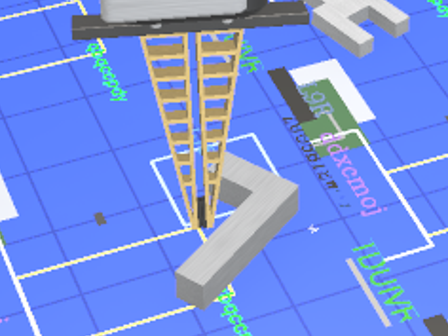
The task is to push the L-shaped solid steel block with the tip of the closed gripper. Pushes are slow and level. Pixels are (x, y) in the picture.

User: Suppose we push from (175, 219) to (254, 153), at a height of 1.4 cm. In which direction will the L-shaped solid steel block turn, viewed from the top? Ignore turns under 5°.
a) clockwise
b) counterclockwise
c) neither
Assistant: a
